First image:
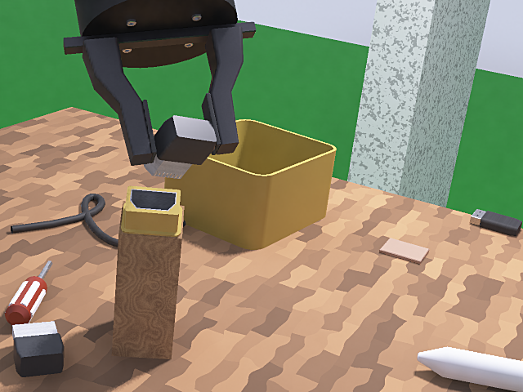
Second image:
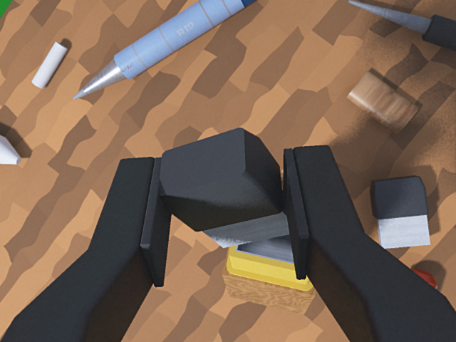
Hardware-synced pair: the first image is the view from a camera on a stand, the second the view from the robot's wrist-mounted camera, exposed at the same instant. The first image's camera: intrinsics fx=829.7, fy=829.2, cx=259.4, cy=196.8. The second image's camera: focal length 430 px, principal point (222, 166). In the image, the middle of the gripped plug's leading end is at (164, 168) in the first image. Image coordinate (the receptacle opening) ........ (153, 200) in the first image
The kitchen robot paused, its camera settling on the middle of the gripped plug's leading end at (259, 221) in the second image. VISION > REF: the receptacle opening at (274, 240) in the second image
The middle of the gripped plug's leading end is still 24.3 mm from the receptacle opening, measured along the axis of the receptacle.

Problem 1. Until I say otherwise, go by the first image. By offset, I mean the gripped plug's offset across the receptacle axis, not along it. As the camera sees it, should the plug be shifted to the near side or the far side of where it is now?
the near side

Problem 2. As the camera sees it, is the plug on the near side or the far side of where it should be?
the far side

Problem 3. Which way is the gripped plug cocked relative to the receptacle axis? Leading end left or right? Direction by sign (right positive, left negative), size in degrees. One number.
-23

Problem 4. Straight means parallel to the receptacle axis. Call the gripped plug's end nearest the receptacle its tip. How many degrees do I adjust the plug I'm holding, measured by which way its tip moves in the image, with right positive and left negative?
23°

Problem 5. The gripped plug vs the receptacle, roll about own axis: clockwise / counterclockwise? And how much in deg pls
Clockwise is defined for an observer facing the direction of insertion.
Counterclockwise, 16°

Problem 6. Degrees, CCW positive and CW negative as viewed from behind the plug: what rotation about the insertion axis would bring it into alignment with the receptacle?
-16°

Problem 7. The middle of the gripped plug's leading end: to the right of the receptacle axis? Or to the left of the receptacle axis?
Right

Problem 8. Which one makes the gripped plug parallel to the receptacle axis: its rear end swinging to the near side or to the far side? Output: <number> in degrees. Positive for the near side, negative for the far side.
-1

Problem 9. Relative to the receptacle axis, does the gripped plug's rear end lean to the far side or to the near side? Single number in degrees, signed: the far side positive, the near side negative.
-1
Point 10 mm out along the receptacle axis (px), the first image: (153, 188)
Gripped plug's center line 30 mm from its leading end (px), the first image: (190, 135)
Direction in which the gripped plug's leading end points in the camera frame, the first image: [-0.51, 0.53, 0.67]
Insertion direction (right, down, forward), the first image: [-0.13, 0.61, 0.78]
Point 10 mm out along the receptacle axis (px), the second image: (275, 231)
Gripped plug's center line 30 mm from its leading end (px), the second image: (211, 172)
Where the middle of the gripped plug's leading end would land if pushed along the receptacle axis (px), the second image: (259, 246)
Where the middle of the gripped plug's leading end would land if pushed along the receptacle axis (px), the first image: (162, 196)

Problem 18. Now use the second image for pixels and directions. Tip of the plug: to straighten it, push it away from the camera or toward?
Away

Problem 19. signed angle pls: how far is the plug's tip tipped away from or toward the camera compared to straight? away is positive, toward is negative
-4°
